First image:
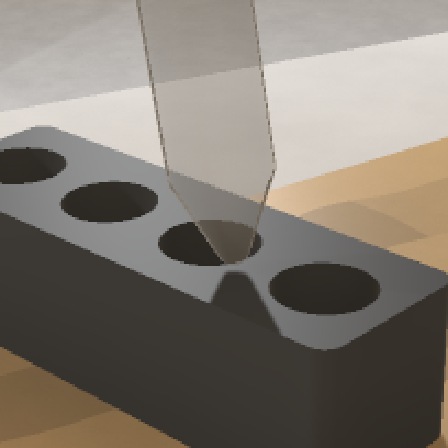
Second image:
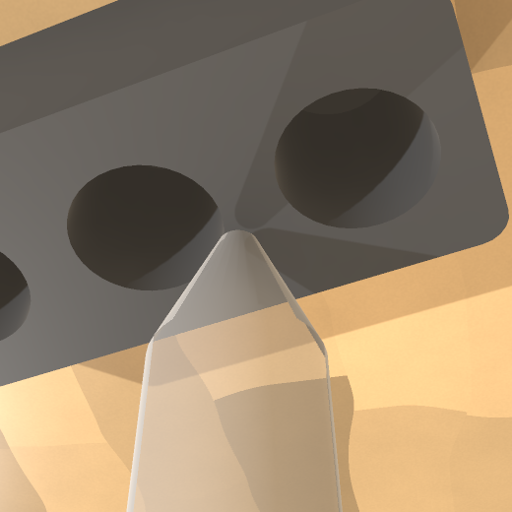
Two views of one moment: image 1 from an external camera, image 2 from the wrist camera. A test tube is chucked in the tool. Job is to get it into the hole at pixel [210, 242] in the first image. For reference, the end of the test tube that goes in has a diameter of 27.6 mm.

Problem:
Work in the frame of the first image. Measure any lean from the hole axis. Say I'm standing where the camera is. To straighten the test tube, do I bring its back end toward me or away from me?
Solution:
Away
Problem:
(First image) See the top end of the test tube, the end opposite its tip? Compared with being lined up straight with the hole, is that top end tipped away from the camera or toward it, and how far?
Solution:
Toward the camera, 2 degrees.
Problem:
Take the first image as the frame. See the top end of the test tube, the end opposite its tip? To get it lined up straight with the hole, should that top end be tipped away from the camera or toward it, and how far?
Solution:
Away from the camera, 2 degrees.
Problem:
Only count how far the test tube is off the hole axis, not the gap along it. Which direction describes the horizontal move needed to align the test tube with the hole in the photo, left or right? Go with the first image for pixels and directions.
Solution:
Left
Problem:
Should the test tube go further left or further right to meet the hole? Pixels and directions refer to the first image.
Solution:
left
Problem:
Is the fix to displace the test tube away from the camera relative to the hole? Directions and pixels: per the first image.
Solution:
Yes
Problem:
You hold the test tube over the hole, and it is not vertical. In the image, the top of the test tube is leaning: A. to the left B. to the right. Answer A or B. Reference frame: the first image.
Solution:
A
